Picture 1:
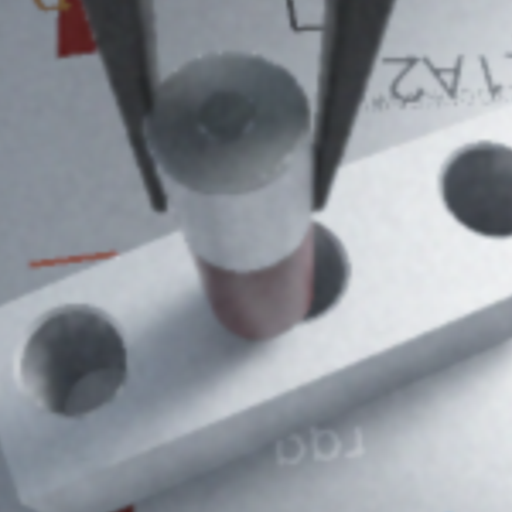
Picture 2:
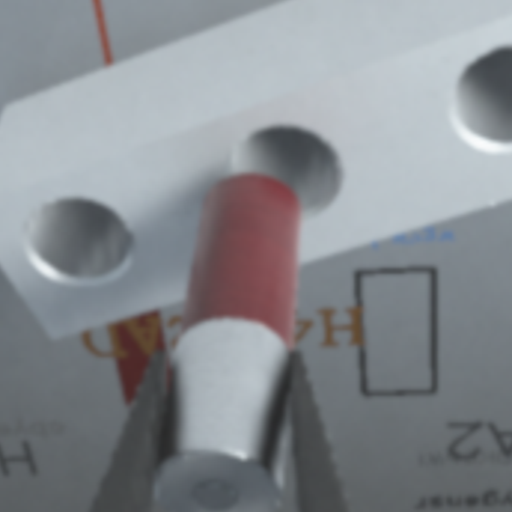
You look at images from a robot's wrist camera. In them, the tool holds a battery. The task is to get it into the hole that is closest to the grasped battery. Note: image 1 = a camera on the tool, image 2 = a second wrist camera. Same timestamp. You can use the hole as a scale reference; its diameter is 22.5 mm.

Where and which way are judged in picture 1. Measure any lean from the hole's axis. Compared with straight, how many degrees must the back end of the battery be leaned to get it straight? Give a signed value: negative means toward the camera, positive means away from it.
+4.0°

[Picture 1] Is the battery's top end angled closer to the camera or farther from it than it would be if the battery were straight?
It's angled closer to the camera.

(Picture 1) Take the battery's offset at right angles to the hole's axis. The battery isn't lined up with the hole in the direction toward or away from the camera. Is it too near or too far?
Too near

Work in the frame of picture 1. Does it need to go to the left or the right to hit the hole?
right

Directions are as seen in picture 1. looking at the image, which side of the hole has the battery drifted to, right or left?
left

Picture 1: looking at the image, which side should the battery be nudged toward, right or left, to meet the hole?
right

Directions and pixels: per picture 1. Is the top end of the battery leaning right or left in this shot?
Left.

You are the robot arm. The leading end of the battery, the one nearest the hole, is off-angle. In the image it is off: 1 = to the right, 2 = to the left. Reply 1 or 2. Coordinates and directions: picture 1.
1
